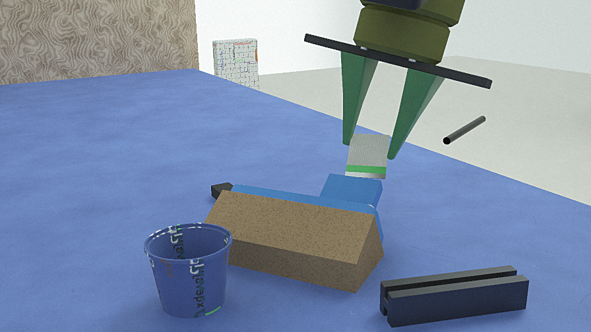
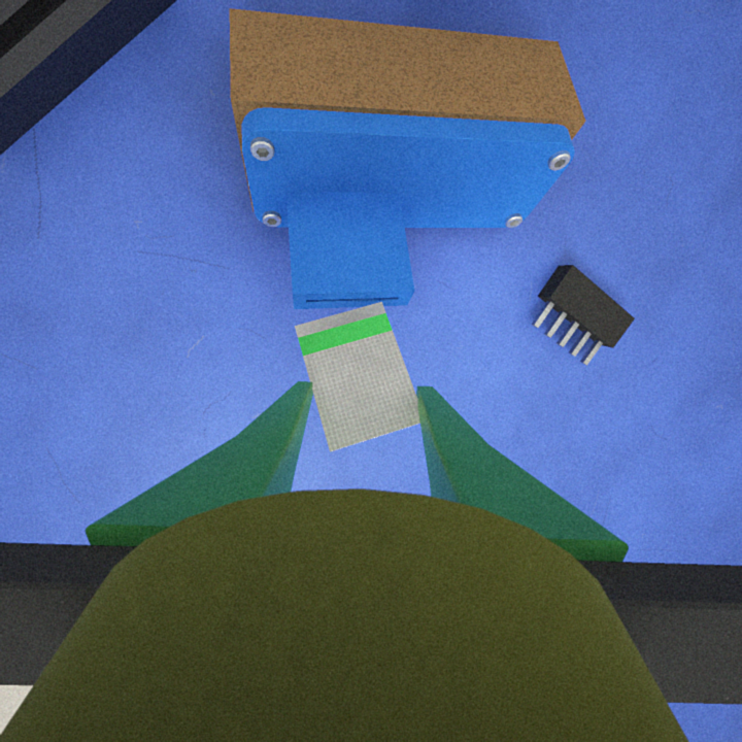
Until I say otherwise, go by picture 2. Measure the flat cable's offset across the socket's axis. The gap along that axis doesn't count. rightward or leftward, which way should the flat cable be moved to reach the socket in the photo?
rightward

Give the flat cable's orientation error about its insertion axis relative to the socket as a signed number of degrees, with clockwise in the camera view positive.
-8°

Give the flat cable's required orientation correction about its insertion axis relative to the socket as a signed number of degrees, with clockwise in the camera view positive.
8°

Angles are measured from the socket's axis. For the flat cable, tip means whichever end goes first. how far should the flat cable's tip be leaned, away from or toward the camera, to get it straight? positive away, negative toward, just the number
-3°

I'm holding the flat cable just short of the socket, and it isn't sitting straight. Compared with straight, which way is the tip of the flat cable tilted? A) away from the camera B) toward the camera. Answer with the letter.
A

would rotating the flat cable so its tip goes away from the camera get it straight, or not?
no

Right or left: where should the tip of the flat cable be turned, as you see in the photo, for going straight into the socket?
right

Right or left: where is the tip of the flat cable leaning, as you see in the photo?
left
